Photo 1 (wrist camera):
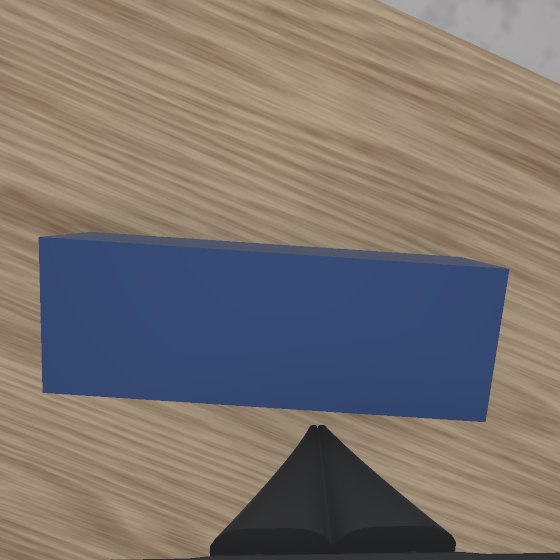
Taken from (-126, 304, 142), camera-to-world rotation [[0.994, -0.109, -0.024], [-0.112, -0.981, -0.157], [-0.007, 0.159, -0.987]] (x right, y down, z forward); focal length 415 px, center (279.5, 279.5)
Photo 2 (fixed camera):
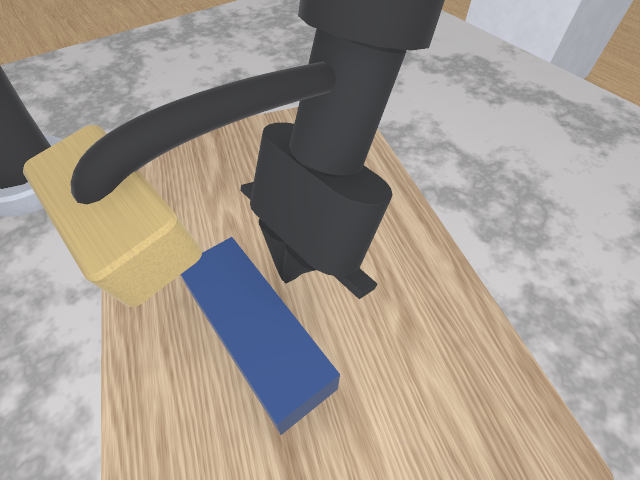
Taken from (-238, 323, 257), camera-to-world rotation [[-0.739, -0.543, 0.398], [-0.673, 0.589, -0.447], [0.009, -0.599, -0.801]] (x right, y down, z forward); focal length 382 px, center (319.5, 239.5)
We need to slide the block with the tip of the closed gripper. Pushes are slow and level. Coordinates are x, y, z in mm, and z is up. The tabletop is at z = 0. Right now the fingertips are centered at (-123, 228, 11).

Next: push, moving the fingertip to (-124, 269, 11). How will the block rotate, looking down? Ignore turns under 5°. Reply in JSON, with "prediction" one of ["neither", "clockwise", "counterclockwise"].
{"prediction": "counterclockwise"}

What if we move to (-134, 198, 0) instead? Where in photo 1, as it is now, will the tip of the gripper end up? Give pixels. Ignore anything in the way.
(294, 498)
